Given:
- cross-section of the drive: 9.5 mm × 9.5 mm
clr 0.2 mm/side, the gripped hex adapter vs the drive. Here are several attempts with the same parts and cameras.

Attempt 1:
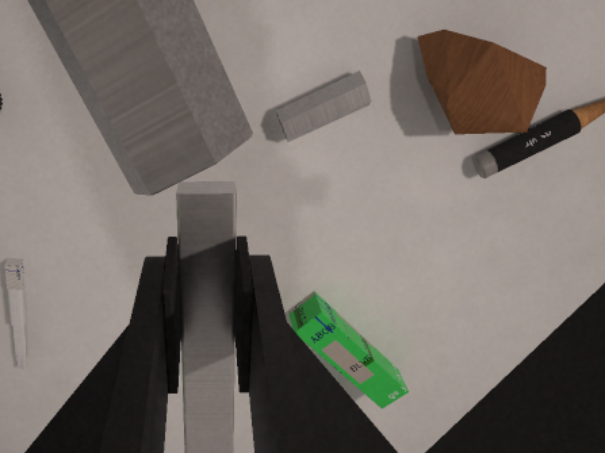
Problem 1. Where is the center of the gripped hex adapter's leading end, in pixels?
(192, 166)

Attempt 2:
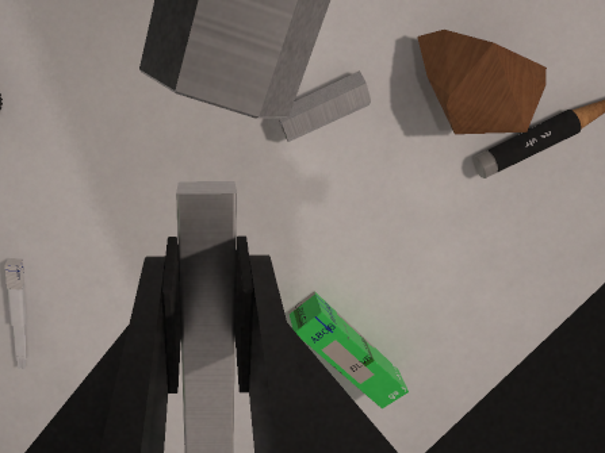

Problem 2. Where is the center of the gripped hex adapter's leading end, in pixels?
(214, 95)

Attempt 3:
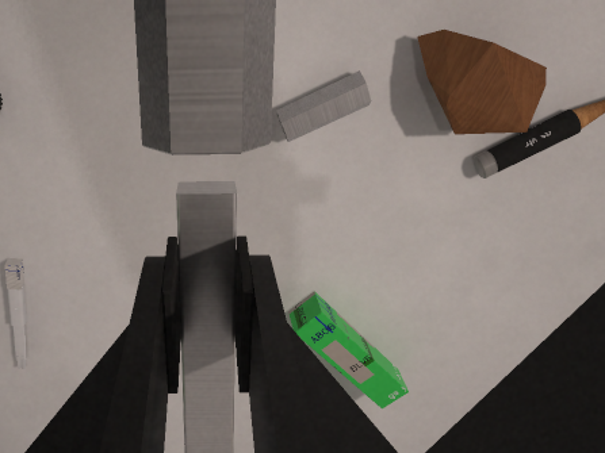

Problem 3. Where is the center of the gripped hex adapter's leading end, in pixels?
(206, 145)

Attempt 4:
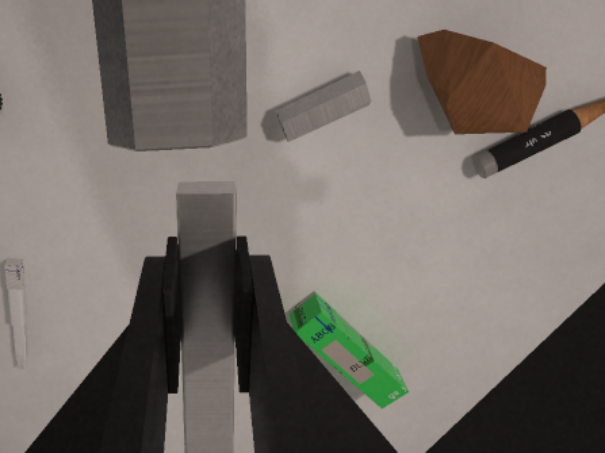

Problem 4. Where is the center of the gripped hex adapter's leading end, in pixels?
(177, 142)

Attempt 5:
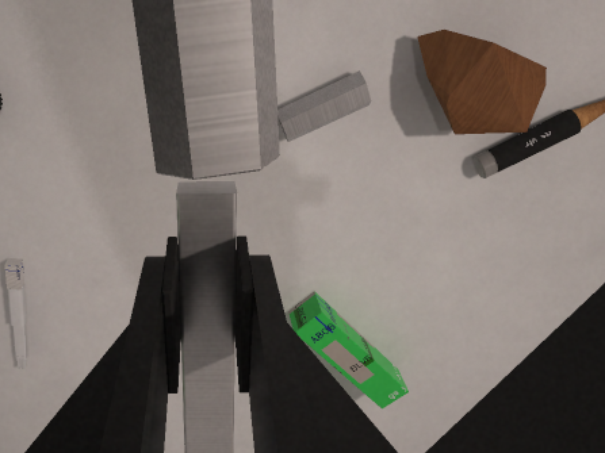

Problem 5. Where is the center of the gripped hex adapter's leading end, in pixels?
(218, 166)

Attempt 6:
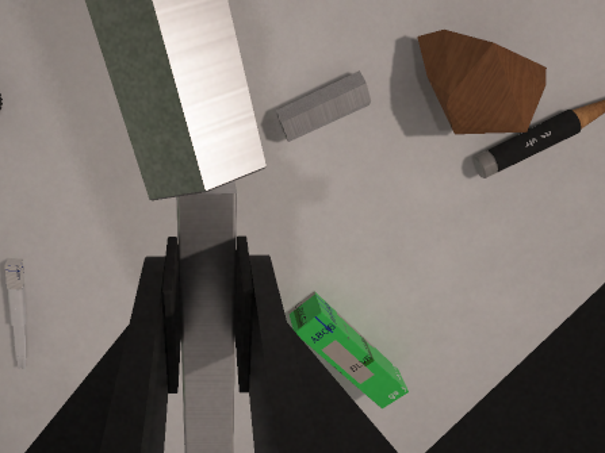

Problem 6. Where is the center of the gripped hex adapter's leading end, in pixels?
(208, 178)

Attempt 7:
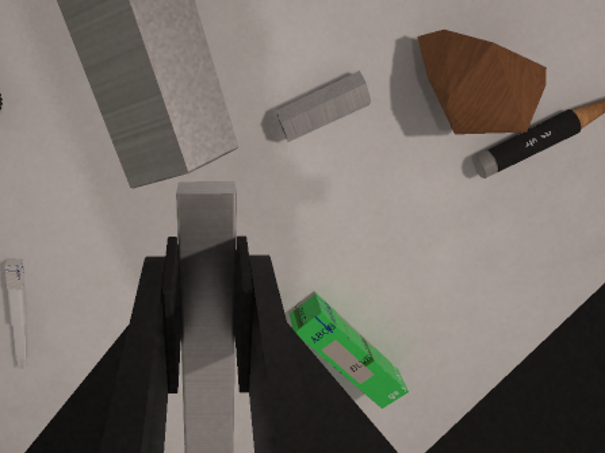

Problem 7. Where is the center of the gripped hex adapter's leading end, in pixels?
(181, 164)

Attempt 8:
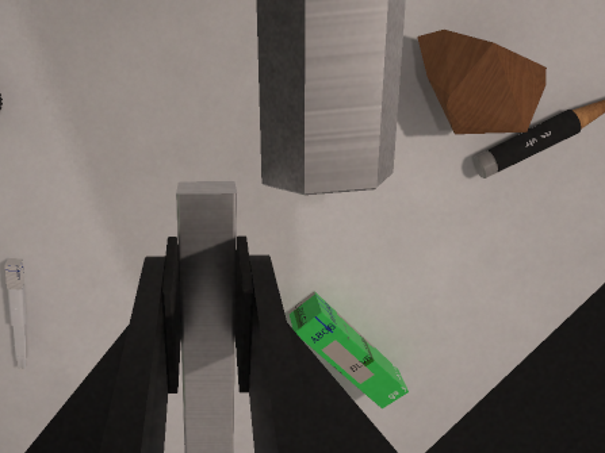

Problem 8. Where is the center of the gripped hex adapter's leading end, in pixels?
(327, 180)
